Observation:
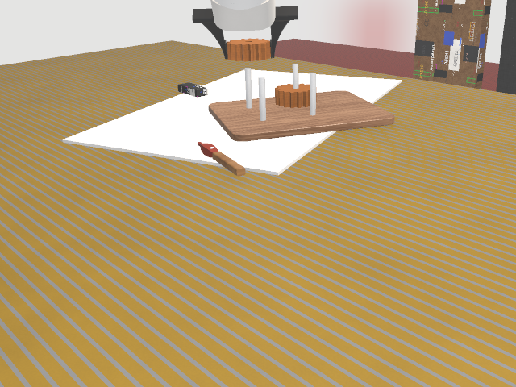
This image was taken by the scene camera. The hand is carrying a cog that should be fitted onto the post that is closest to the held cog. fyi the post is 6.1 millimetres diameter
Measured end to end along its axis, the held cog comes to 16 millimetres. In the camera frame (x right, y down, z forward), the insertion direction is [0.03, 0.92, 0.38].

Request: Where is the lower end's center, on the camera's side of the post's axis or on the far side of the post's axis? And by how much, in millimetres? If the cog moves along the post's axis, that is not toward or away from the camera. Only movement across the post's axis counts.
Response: Hard to tell from this view: somewhere between 12.0 mm to the camera's side and 10.0 mm to the far side. A closer look or another angle would help.
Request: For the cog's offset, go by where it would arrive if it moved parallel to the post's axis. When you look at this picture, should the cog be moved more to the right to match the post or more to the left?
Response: left
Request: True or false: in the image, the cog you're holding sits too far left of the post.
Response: False
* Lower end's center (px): [249, 57]
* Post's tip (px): [247, 68]
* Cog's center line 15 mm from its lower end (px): [248, 42]
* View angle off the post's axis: 79°
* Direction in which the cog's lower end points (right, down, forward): [0.03, 0.92, 0.38]
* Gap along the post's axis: 10.1 mm
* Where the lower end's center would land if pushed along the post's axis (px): [249, 68]
